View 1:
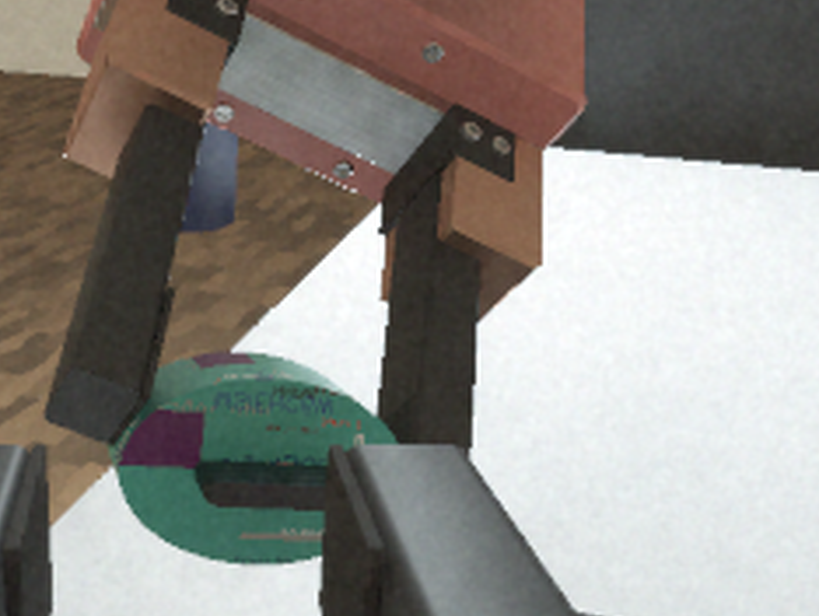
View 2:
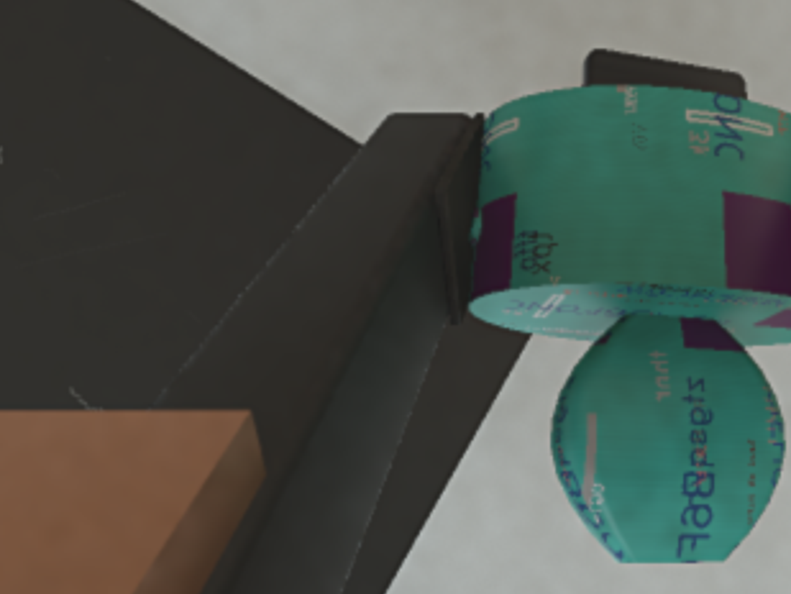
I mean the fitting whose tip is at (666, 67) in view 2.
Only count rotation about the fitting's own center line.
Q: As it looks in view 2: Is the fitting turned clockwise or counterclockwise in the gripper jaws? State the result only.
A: Clockwise
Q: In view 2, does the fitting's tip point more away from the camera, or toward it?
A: Away
